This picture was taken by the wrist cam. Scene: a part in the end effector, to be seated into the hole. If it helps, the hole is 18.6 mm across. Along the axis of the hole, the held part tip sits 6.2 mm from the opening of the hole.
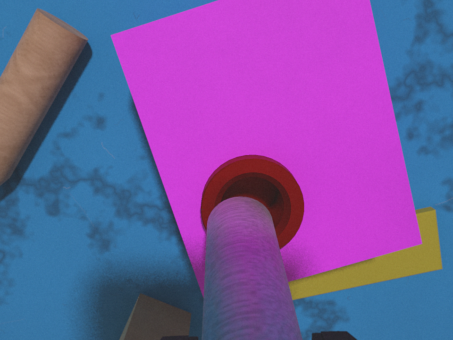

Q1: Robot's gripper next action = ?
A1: Tilt the part's rear end 8° toward the viewer, pivoting on its tip. Move the part 4.3 mm to the right and 2.1 mm toward the viewer. Then slide it straight in.
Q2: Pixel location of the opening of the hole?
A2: x=252, y=209
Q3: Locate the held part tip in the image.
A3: x=240, y=226
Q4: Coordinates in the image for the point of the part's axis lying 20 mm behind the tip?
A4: x=244, y=268
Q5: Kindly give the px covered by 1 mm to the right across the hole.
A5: 3.5
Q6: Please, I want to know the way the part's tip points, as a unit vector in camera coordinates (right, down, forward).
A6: [-0.02, -0.36, 0.93]
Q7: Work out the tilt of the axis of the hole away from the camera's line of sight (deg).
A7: 19
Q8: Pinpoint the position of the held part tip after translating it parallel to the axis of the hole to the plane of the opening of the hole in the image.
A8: x=239, y=219
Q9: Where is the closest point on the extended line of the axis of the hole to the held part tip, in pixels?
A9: x=254, y=217
